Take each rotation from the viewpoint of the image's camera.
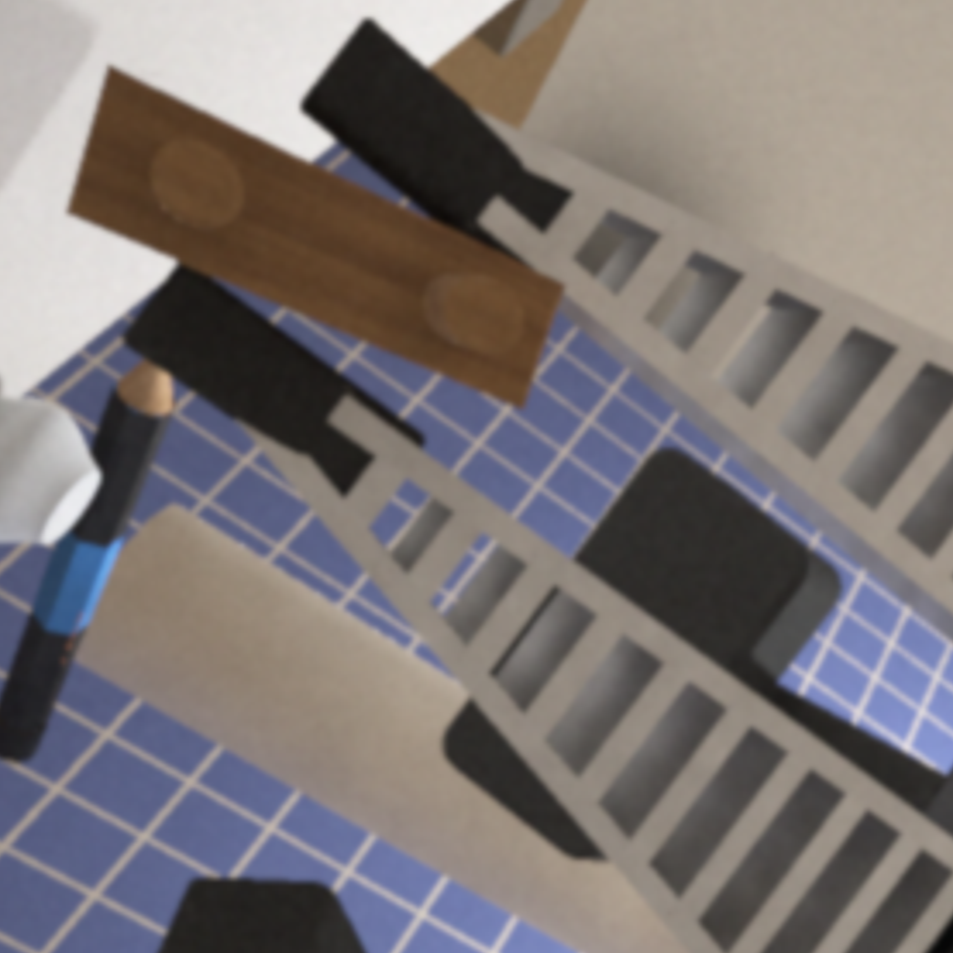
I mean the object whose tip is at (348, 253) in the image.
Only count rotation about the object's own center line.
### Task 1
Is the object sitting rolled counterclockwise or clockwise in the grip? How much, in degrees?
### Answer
counterclockwise, 16.4°

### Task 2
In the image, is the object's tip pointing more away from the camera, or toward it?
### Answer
toward

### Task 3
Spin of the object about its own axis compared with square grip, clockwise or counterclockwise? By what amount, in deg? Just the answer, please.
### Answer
counterclockwise, 16.4°
